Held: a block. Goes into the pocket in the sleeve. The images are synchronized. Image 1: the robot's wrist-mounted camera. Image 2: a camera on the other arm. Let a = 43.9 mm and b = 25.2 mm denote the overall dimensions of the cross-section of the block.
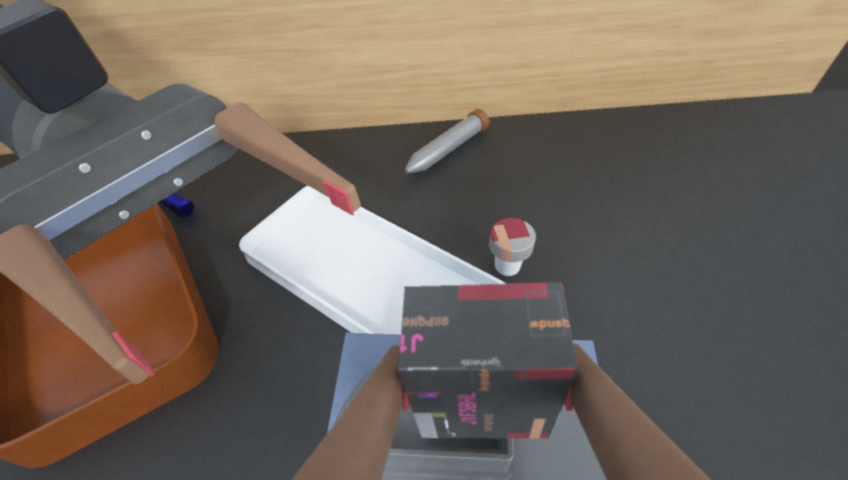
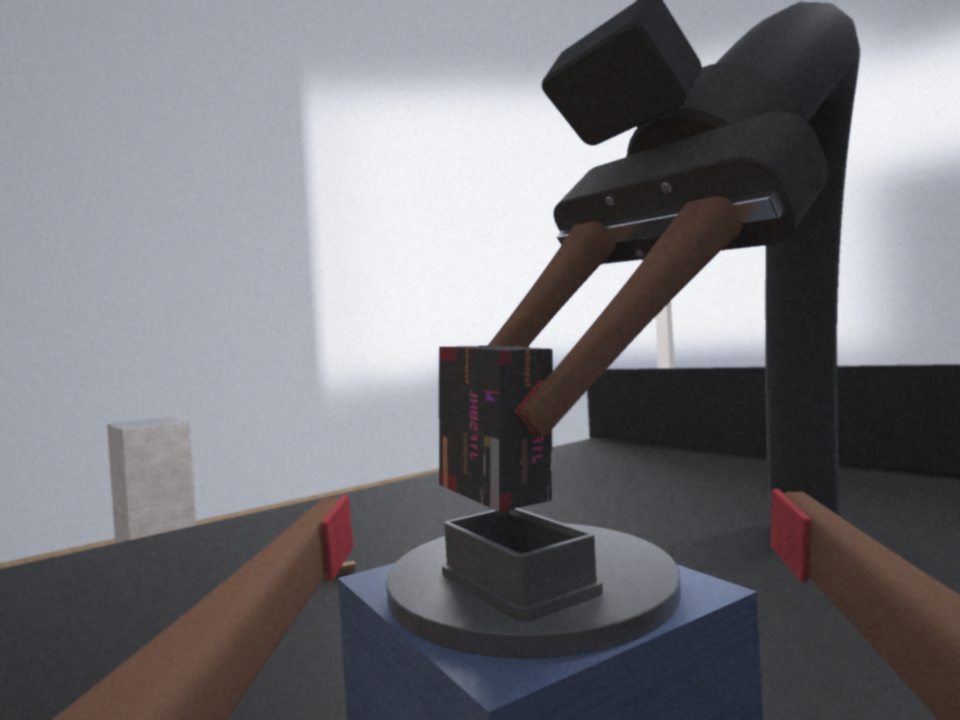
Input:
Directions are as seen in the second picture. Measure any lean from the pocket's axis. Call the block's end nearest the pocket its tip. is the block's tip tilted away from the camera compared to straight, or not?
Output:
yes
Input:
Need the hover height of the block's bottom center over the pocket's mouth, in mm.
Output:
11 mm
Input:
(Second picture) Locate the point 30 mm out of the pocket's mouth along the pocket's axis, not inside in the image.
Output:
(510, 449)
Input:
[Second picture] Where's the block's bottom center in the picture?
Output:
(492, 492)
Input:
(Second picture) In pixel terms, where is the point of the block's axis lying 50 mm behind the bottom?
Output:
(493, 370)
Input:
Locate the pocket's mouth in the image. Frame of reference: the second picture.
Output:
(515, 527)
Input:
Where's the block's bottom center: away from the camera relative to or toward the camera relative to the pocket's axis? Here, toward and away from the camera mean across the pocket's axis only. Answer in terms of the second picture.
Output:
away
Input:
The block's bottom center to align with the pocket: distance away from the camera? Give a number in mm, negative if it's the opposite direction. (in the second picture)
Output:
-13
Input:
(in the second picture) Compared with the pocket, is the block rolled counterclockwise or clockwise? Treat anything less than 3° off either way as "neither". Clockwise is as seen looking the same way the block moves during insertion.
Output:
neither
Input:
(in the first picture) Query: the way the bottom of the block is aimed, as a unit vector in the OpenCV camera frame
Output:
[0.10, 0.62, 0.78]
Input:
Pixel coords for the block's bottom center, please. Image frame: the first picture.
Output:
(483, 402)
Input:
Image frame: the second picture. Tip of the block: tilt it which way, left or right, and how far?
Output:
3.4° to the right
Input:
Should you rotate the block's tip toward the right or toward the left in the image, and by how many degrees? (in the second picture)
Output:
Toward the right, 3.4°
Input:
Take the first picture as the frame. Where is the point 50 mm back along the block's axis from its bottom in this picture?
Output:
(483, 339)
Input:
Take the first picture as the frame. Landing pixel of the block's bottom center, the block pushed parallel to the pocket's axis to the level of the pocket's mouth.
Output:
(481, 412)
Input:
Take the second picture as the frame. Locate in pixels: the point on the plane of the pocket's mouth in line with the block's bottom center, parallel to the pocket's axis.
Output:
(494, 518)
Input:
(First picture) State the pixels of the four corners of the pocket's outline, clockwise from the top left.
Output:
(386, 373), (498, 377), (502, 448), (378, 442)
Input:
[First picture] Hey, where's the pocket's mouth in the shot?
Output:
(441, 408)
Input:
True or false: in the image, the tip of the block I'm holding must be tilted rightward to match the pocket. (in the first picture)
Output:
False
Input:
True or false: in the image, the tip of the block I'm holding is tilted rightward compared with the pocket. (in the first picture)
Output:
True
